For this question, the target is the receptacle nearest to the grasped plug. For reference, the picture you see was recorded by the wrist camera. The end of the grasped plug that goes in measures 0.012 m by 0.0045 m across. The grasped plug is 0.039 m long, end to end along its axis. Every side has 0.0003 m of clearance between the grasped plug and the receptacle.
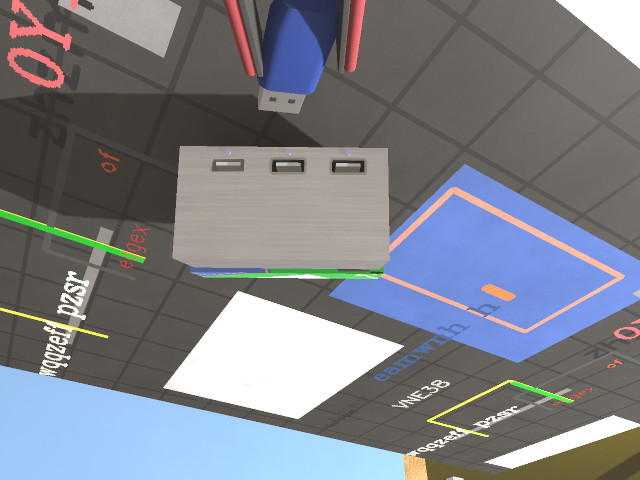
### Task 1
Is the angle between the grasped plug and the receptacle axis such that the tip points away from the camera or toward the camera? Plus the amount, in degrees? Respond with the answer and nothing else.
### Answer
toward, 7°

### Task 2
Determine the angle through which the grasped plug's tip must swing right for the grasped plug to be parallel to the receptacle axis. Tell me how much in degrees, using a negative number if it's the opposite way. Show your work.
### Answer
Tip at (278, 105)
30 mm back along its center line: (301, 28)
If it were straight, that would be at (266, 44)
The difference has a component of 37.8 px right
At about 4.35 px/mm, that's 37.8 / 4.35 = 8.7 mm
Its rear end leans asin(8.7 / 30) = 17° that way, so its tip points left
Final answer: 17

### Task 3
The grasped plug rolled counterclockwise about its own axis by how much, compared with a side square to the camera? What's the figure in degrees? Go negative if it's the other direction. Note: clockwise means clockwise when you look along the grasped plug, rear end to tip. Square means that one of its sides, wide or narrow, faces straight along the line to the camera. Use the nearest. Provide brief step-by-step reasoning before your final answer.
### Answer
Across its tip, its midline runs from (257, 103) to (298, 107)
Square to the camera, that would run from (258, 98) to (297, 112)
So it's rolled about 16° counterclockwise
Final answer: 16

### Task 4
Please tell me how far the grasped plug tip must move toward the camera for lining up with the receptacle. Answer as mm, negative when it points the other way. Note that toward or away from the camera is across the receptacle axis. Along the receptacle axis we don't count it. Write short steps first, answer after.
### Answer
Tip at (278, 105), receptacle at (288, 165)
Gap along the axis ≈ 43.9 mm
Pushed straight in, it lands at (288, 158)
Its miss has a component of 7.3 px away from the camera
Scale that way ≈ 2.47 px/mm
Offset = 7.3 / 2.47 = 3.0 mm
Final answer: 3.0

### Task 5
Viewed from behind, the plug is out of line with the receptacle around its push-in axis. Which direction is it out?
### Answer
Counterclockwise

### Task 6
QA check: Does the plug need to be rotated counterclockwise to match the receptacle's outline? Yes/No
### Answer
No

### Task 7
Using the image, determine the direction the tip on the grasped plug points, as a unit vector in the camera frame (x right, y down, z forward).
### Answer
[-0.26, 0.33, 0.91]

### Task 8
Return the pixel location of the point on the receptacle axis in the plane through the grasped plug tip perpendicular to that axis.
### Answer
(277, 115)
